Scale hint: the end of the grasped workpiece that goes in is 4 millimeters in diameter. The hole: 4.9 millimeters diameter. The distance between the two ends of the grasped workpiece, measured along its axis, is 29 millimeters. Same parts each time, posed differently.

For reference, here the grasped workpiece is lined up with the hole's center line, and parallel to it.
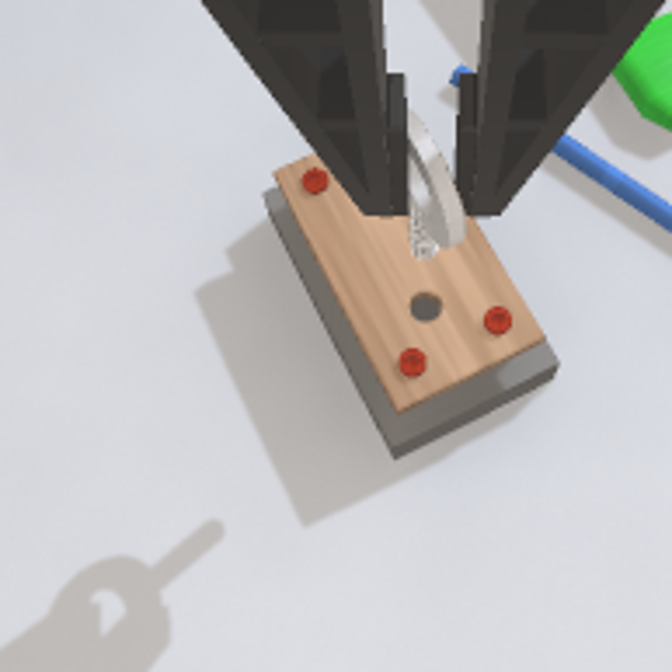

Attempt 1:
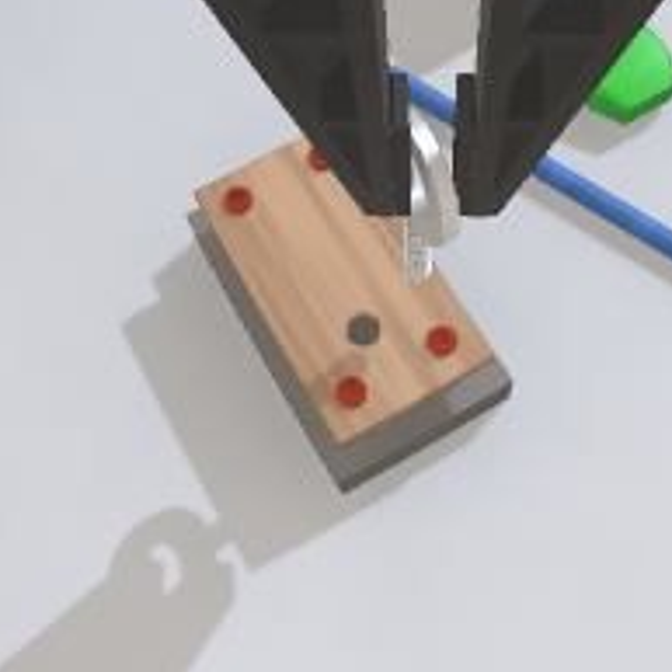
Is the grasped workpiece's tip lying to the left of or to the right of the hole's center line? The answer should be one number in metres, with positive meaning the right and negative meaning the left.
0.0083
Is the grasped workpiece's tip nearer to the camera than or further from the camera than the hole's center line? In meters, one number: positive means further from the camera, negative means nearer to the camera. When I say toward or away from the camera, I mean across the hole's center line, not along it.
0.0035
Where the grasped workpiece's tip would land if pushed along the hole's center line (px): [417, 301]
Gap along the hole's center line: 0.0115 m

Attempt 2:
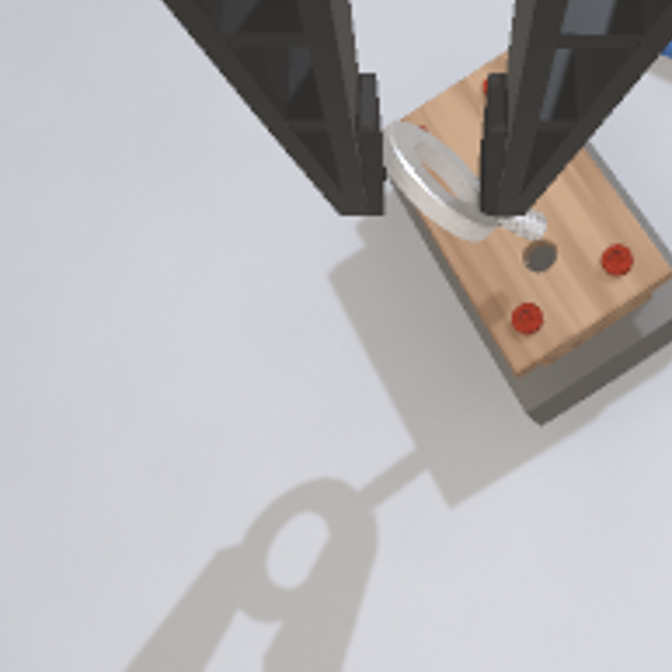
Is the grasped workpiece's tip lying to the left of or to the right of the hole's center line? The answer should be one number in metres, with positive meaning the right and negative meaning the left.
0.0017
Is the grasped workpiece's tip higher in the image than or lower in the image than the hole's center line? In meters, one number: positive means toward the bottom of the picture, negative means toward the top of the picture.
-0.0005
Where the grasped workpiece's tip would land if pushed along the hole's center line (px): [550, 250]
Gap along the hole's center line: 0.0087 m

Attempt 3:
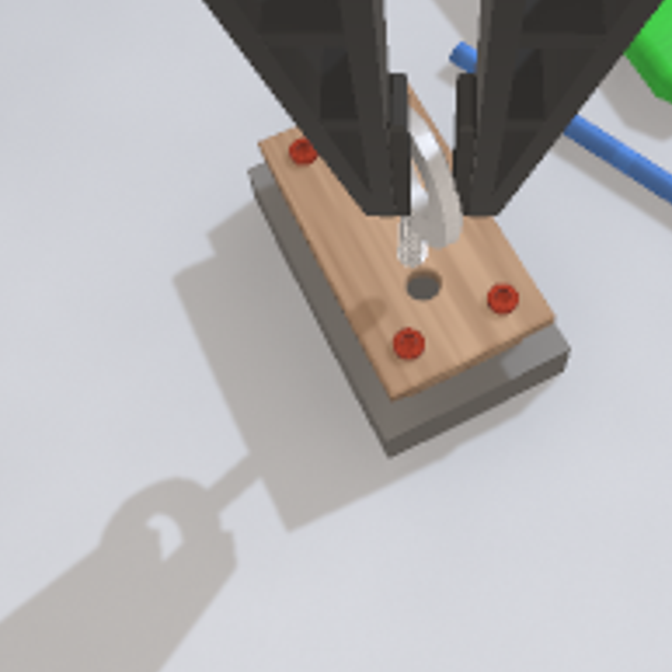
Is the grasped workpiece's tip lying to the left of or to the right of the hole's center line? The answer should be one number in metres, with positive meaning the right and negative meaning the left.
-0.0015
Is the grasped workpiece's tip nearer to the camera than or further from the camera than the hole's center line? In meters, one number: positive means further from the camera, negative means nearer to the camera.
0.0012
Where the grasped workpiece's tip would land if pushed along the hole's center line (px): [412, 276]
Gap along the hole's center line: 0.0066 m

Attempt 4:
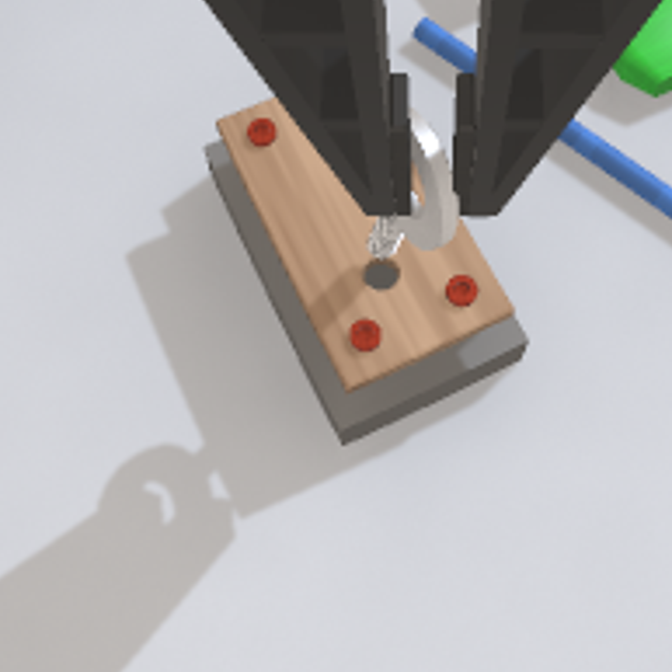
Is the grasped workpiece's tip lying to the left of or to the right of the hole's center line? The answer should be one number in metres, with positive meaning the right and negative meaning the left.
-0.0001
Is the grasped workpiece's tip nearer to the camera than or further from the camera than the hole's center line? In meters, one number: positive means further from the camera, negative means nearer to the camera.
0.0023
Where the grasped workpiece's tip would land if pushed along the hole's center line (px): [380, 258]
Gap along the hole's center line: 0.0040 m

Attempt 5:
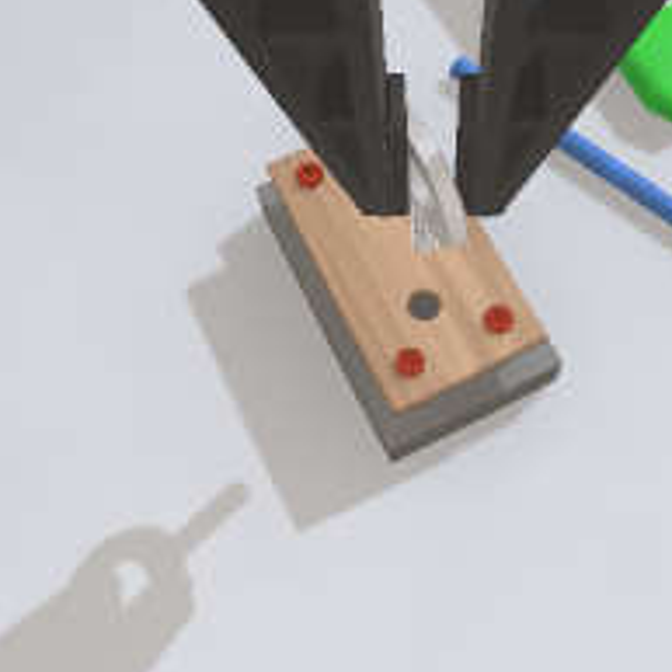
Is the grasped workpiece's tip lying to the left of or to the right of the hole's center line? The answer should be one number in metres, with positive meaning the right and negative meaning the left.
0.0004
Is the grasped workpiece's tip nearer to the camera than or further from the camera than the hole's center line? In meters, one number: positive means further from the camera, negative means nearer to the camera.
0.0029
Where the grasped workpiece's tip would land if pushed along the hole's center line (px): [425, 286]
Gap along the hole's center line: 0.0167 m

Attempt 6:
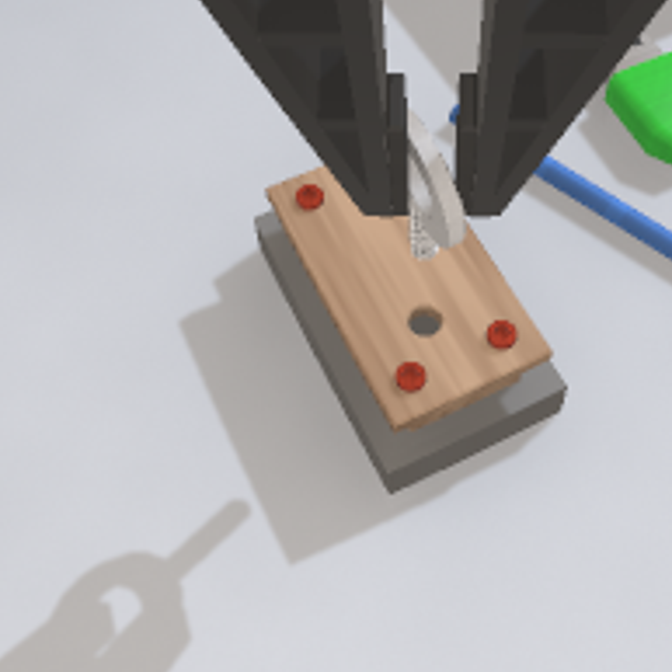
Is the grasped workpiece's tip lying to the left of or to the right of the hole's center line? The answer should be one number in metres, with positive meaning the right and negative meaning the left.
-0.0001
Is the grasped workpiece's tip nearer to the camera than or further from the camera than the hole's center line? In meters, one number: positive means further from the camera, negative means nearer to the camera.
0.0034
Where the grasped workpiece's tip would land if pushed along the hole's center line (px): [423, 300]
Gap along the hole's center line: 0.0144 m

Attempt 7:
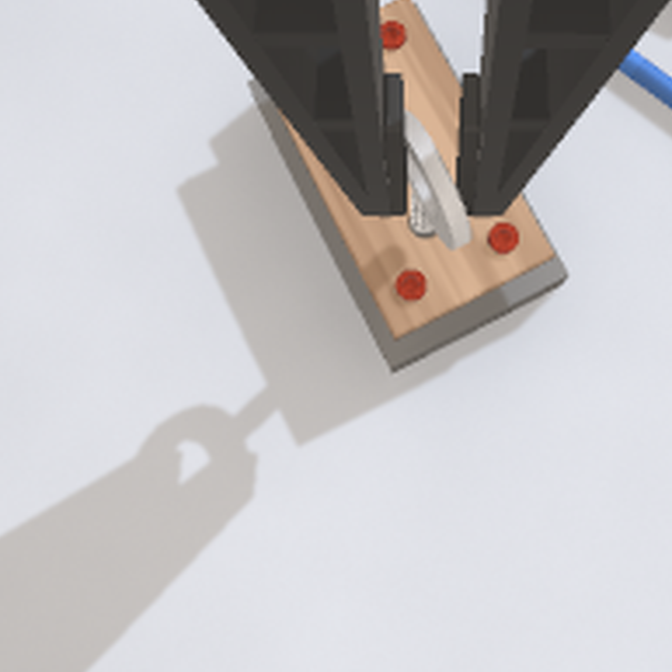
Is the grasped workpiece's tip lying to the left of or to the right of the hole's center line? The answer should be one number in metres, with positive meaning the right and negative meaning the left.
0.0001
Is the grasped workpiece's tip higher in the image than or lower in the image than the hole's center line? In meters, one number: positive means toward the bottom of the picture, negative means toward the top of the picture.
0.0011
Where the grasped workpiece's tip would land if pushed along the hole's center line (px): [425, 228]
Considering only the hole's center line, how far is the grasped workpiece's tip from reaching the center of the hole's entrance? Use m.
Hard to tell when looking along the axis: roughly 0.0000 to 0.0150 m. A side view would settle it.
